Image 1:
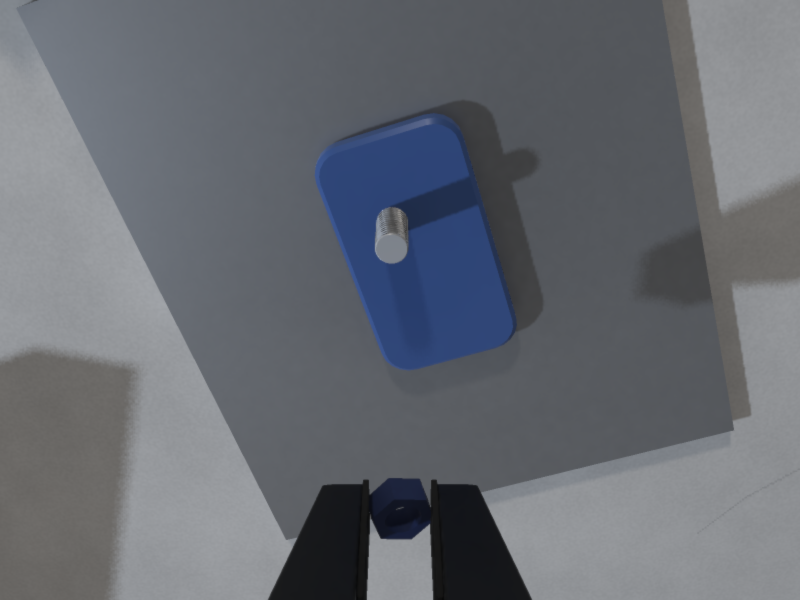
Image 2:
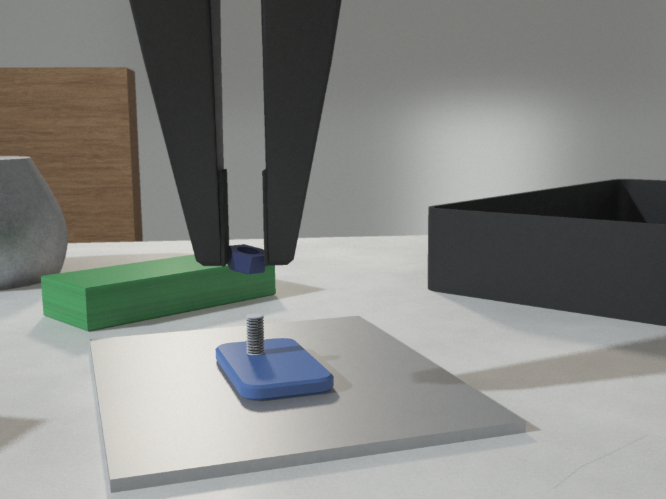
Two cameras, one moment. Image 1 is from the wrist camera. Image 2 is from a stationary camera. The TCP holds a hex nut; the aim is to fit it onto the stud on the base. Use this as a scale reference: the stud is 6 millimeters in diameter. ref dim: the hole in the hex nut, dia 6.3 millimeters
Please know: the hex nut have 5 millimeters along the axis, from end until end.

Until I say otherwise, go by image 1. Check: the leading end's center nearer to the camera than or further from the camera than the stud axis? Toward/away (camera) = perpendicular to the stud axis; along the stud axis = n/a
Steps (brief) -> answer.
Image 1: leading end at x=397, y=497, stud at x=391, y=249
Image 2: leading end at x=245, y=268, stud at x=254, y=315
Let g be the gap along the axis, d the offset away from image 1's camera, and s the offset to the right in image 1
s ≈ 1.4 mm
In image 1 it looks 42.5 mm out along the axis: 0.41 g + 0.91 d - 0.01 s = 42.5
In image 2 it looks 13.0 mm out along the axis: 0.97 g - 0.23 d - 0.02 s = 13.0
Solving: g = 22.1 mm, d = 36.7 mm
So: Further

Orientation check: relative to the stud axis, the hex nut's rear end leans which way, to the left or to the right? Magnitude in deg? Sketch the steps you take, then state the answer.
Leading end at x=397, y=497
10 mm back along its center line: x=409, y=543
If it were straight, that would be at x=396, y=538
The difference has a component of 12.6 px to the right
At about 6.17 px/mm, that's 12.6 / 6.17 = 2.0 mm
Its rear end leans asin(2.0 / 10) = 12° that way, so its leading end points to the left
So: 12° right

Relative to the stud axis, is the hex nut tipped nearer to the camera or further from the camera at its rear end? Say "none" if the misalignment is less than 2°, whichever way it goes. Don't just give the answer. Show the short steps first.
If it were straight, the hex nut would be seen about 41° from end-on
It's seen about 49° from end-on
Its rear end leans 49 - 41 = 8° further from the camera, so its leading end points nearer to the camera
So: Further

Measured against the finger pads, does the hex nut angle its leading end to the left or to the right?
Left
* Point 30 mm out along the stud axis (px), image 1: x=389, y=335
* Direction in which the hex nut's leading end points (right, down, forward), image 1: [-0.20, -0.56, 0.80]
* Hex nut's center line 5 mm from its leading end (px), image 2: x=248, y=250
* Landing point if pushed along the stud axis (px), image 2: x=247, y=346
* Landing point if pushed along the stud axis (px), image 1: x=397, y=421

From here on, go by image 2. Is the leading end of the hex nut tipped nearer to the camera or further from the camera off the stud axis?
Further
